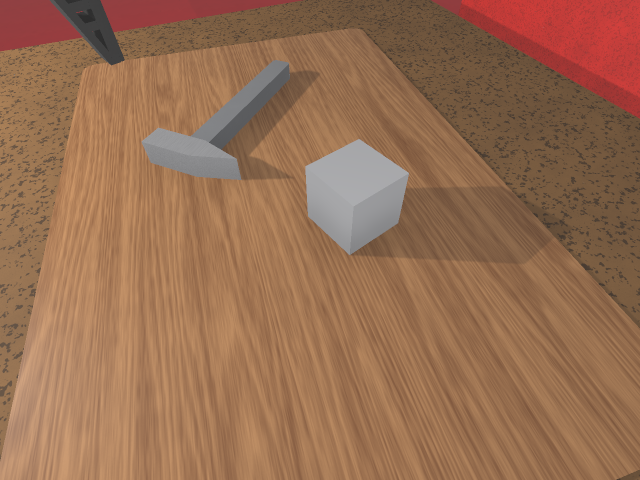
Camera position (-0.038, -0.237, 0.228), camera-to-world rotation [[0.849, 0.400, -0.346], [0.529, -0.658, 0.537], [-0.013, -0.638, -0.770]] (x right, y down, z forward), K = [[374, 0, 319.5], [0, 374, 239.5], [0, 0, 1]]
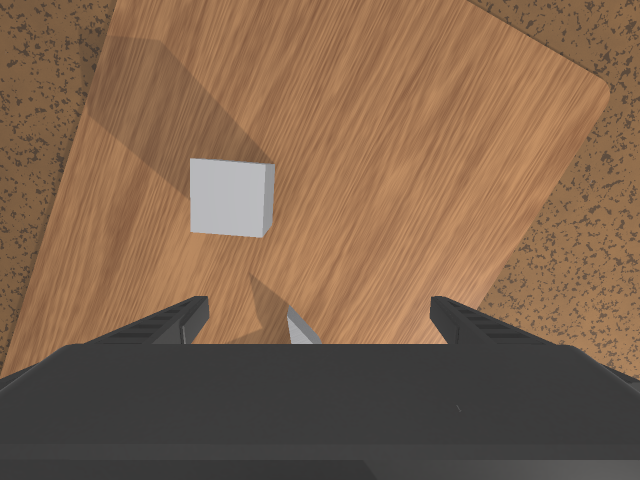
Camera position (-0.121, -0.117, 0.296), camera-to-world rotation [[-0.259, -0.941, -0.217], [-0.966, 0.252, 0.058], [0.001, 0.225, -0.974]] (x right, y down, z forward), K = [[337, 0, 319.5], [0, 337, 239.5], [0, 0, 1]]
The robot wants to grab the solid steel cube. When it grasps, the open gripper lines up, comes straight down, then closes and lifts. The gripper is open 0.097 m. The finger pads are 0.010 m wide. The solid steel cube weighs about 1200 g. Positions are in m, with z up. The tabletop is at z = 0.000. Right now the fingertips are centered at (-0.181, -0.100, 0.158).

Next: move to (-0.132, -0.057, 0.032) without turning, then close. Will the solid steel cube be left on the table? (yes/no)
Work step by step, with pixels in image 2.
Open fingertips: (187, 196) and (312, 196)
Their height above the table: 0.032 m
Way in: clear.
The fingers overlap it by 0.020 m from their tips.
Width at the pads: 0.052 m
Once gripped, the pads press on it head-on.
Weight: about 1200 g
Center of mass: (236, 195), 0.001 m horizontally from the middle of where it's gripped
The pads can hold that.
Answer: no
